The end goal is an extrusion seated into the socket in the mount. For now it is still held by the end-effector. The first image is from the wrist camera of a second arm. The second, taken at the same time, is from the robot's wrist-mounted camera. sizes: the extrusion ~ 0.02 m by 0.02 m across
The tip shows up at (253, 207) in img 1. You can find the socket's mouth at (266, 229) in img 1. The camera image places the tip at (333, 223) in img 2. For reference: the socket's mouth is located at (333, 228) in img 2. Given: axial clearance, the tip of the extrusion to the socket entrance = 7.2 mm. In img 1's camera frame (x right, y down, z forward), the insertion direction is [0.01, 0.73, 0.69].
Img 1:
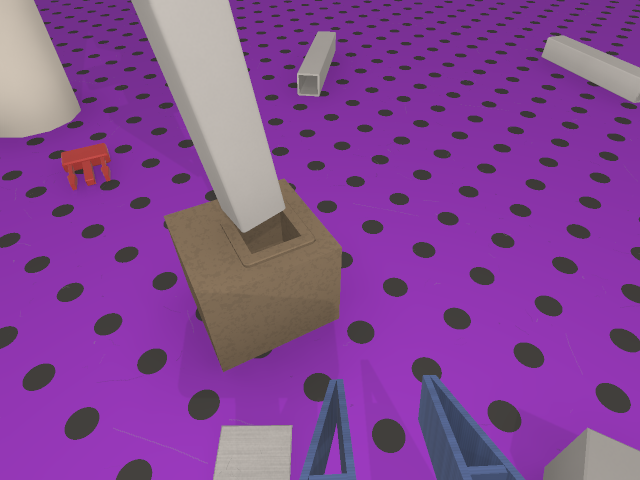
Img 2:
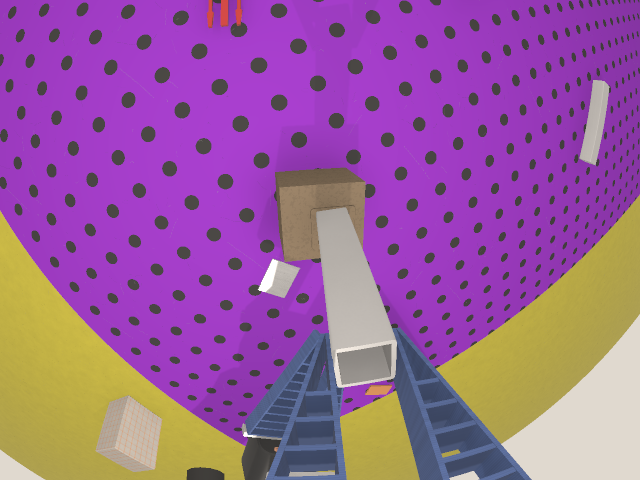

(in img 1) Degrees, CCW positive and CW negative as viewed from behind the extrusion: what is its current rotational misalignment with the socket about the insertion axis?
7°
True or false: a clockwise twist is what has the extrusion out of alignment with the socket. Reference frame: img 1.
False
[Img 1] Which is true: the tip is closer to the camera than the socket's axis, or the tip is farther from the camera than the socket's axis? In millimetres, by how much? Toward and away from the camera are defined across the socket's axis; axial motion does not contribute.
5.7 mm farther
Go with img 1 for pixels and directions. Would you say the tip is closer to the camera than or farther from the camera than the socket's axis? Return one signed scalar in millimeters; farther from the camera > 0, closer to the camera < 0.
5.7
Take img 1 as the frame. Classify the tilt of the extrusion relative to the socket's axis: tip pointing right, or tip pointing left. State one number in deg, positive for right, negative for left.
8
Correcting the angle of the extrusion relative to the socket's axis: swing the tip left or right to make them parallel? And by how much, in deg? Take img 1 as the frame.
8° left
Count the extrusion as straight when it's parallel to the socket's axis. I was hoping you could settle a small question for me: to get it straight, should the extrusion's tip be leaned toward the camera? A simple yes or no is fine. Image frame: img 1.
Yes
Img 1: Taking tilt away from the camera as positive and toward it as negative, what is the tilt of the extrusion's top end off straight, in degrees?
-3°
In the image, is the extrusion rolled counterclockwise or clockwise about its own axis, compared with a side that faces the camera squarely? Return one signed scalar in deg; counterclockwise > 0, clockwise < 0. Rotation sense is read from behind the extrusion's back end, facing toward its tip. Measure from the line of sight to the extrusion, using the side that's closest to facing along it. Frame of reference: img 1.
17
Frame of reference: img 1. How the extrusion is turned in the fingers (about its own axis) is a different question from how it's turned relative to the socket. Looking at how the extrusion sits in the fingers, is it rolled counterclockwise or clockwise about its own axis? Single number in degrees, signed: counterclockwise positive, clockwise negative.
7
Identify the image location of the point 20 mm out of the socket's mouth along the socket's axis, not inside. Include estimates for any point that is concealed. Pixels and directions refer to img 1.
(261, 189)
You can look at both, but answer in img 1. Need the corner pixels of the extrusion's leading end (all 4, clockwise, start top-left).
(220, 207), (261, 184), (286, 208), (243, 233)
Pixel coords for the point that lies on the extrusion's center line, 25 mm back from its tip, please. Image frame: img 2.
(337, 240)
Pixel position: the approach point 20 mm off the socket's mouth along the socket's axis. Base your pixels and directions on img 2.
(341, 241)
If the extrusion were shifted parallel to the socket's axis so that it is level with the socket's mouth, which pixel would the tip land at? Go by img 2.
(330, 219)
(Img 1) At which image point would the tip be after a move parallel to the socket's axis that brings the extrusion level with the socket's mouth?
(255, 221)
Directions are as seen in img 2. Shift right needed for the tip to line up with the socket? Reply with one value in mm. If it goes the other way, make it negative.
2.4
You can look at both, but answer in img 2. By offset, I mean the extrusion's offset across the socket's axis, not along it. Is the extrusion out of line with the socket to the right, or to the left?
left
